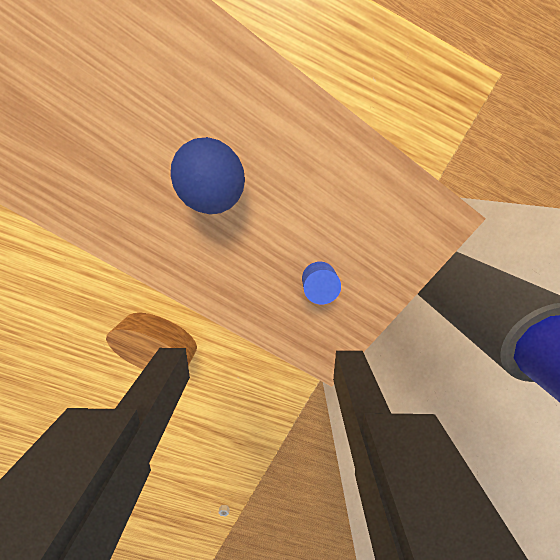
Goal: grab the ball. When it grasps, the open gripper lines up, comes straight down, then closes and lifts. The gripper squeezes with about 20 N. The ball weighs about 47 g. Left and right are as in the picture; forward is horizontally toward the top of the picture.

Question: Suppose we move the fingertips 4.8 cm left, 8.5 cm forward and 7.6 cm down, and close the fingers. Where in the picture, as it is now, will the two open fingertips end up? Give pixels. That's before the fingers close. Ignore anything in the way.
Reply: (138, 176) and (248, 177)

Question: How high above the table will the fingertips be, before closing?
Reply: 5.5 cm

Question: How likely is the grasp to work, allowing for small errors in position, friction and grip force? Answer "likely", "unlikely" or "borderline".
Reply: unlikely

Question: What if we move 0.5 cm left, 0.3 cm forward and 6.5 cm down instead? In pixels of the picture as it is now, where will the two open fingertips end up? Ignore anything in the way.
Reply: (212, 299) and (311, 300)

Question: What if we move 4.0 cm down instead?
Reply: (209, 320) and (322, 322)

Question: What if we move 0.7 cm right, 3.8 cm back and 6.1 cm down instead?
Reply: (231, 351) and (326, 352)

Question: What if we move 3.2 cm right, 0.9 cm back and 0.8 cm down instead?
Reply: (256, 367) and (391, 369)

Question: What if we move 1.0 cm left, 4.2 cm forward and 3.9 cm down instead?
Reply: (185, 257) and (309, 258)

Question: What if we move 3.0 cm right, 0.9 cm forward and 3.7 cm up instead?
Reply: (236, 408) and (441, 411)

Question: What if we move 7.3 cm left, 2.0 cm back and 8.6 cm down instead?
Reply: (138, 314) and (224, 315)

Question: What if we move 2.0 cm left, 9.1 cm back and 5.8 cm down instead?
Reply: (201, 407) and (288, 409)
